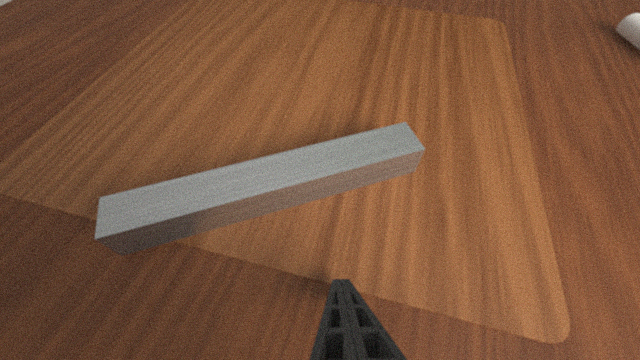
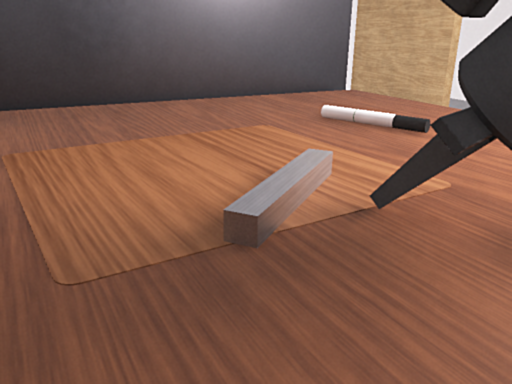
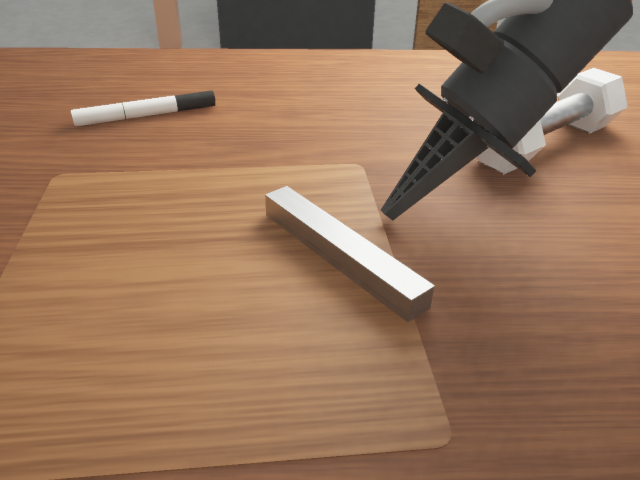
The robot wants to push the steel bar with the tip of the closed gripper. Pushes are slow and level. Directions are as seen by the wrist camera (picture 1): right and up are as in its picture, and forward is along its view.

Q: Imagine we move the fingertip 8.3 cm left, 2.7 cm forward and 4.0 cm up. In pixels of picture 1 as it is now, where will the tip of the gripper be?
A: [173, 191]

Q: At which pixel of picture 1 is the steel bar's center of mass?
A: [275, 183]

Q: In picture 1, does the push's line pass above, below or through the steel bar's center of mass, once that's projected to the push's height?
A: Below it

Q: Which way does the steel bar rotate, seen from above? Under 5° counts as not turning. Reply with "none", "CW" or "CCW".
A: CW
